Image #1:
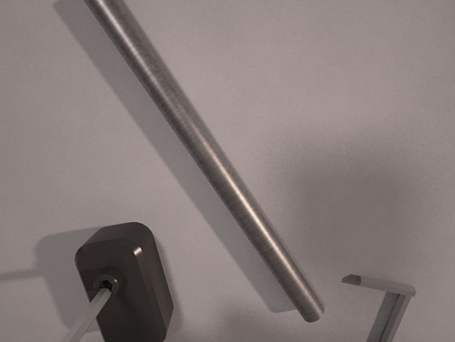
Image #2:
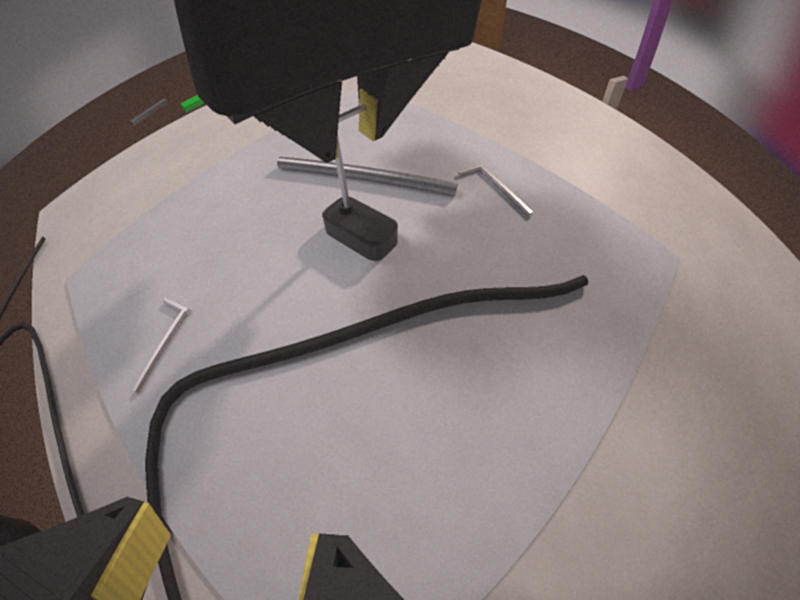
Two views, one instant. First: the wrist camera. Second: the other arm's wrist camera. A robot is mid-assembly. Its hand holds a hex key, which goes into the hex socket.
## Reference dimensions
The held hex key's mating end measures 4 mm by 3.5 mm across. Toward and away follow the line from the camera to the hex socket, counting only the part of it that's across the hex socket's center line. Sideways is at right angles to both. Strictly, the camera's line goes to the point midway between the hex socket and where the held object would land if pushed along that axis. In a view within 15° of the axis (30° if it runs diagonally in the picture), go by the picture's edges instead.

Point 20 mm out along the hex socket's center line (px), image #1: (70, 337)
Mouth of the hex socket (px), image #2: (345, 203)
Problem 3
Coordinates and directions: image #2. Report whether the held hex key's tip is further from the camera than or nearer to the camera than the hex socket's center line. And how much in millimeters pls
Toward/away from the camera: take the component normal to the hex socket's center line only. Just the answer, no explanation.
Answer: Nearer, 2.0 mm
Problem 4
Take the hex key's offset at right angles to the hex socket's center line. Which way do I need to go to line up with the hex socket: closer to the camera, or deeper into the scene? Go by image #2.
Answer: Deeper into the scene.
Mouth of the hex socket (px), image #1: (105, 286)
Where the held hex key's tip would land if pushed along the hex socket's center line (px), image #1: (105, 292)
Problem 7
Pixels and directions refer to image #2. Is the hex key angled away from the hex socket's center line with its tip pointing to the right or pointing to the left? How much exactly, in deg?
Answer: Right, 2°
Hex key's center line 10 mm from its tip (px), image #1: (89, 315)
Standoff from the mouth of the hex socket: 0.2 mm
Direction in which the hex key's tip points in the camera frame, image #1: [0.06, -0.24, 0.97]
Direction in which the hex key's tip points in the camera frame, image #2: [0.03, 0.53, 0.85]
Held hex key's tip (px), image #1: (105, 292)
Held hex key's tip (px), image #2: (347, 205)
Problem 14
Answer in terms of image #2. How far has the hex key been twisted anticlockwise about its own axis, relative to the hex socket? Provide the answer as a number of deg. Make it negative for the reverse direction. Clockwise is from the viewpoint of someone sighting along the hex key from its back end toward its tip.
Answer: -10
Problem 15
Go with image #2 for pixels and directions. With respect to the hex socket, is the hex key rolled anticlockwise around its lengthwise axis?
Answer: No
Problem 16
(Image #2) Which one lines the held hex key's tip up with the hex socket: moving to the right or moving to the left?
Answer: Left
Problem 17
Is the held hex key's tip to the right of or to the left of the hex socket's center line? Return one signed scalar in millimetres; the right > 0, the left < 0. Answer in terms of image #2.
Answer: 1.0
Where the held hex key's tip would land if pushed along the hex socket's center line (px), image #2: (347, 206)
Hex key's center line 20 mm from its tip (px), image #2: (342, 177)
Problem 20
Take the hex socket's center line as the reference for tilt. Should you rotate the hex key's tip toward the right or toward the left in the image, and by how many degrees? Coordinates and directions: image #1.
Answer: Toward the left, 2°
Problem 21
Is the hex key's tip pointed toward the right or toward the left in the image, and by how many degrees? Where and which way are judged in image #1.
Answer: Toward the right, 2°
